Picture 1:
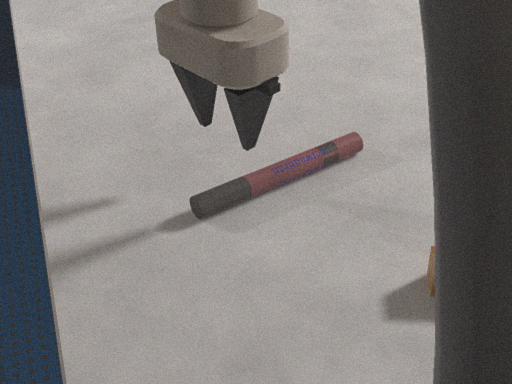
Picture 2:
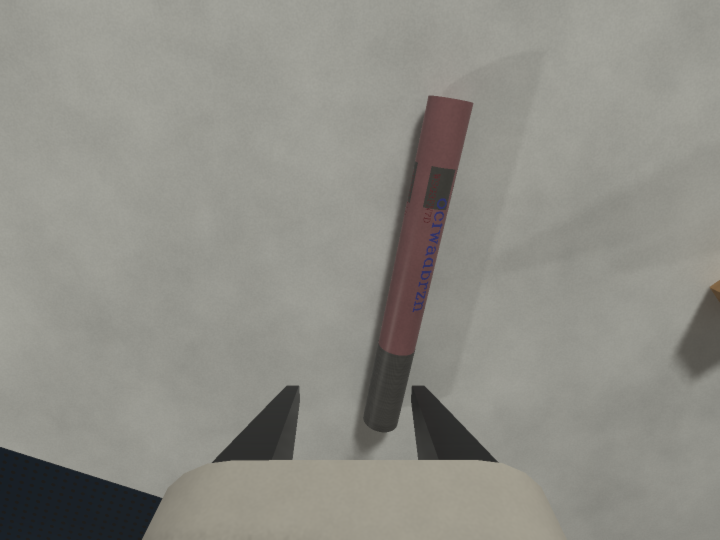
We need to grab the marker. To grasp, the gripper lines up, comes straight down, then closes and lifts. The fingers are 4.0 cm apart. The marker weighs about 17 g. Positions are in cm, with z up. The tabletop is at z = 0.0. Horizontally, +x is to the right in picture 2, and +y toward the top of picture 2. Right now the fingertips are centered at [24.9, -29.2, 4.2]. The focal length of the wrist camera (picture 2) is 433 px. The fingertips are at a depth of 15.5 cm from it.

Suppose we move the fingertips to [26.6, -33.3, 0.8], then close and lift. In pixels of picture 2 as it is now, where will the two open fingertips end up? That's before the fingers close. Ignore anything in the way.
[349, 421] and [435, 421]

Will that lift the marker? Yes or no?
Yes
